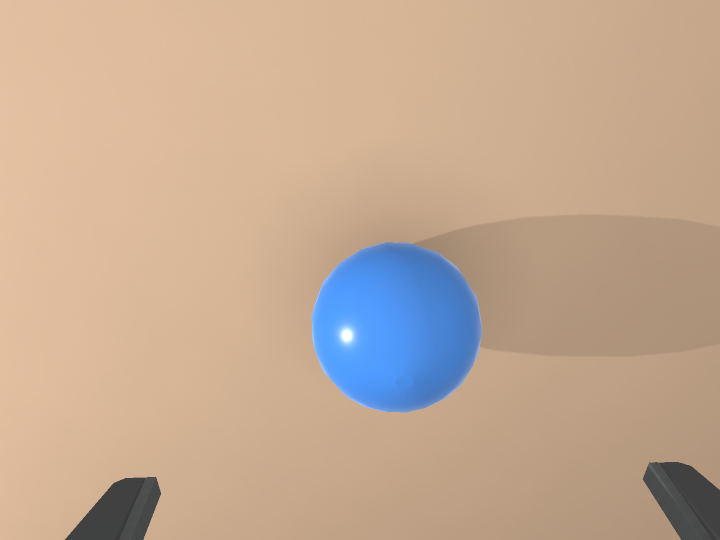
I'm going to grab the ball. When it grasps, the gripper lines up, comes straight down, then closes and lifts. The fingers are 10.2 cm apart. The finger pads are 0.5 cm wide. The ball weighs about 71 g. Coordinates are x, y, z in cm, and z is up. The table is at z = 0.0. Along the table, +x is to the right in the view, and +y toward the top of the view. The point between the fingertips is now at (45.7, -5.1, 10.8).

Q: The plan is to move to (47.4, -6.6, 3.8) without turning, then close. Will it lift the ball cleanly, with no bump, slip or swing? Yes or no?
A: Yes
